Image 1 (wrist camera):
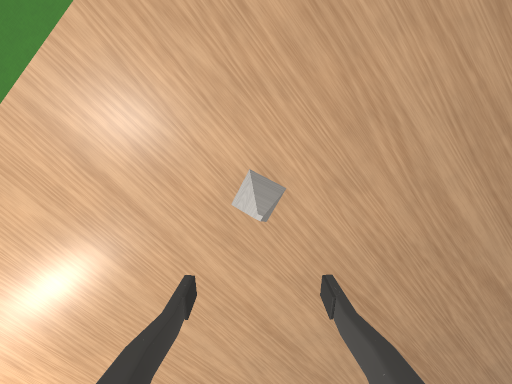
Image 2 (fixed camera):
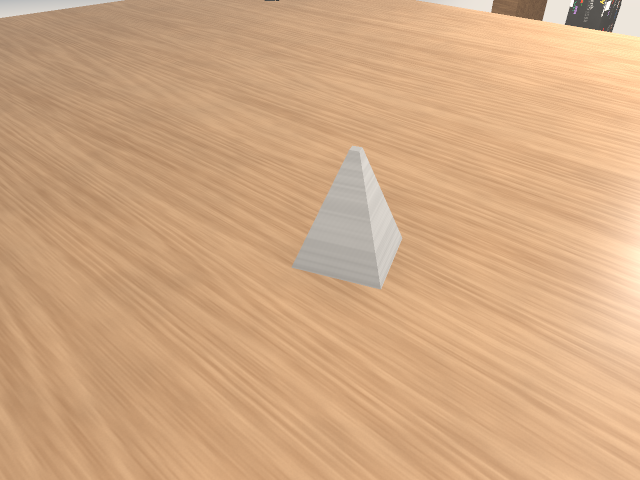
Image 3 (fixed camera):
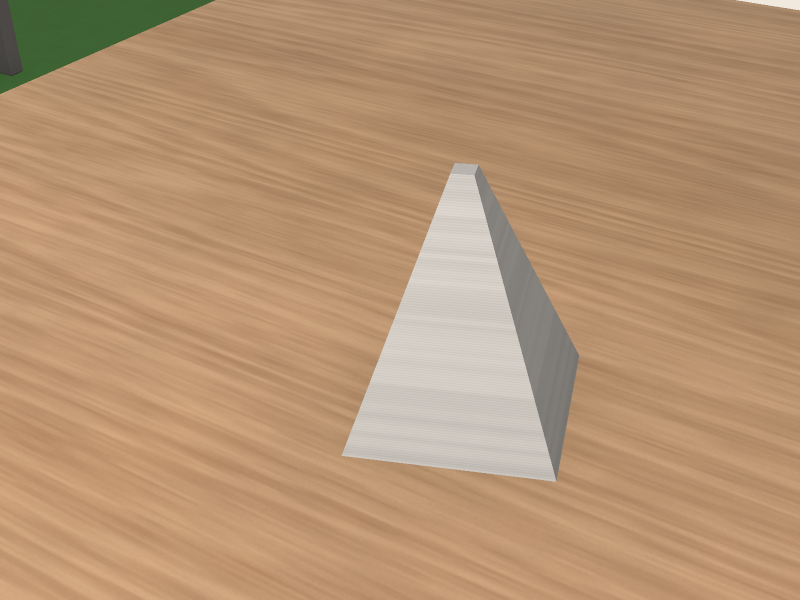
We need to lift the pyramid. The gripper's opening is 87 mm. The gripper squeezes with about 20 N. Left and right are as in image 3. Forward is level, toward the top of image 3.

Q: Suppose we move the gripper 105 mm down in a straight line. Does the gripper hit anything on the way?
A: No.
